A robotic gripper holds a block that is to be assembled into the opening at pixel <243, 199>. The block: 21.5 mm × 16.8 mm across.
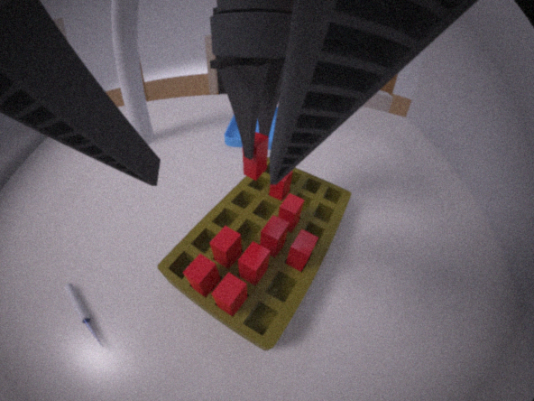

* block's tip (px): (255,171)
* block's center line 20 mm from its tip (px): (255,158)
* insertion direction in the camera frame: [0.01, 0.64, 0.77]
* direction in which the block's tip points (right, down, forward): [0.02, 0.54, 0.84]
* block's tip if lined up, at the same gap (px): (242,181)
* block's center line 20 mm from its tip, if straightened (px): (255,157)
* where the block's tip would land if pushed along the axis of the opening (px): (254,189)
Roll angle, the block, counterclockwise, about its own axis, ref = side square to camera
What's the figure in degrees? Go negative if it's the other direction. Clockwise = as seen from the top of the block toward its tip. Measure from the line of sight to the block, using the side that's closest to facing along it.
-33
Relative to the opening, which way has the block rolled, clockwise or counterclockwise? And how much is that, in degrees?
clockwise, 1°
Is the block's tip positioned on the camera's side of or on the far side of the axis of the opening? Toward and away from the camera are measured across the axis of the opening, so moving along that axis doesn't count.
far side
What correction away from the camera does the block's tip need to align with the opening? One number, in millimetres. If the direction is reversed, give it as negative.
-16
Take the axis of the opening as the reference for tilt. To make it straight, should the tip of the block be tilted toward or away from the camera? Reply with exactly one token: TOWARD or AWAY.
TOWARD
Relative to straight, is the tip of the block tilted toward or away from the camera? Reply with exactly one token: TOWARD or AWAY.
AWAY
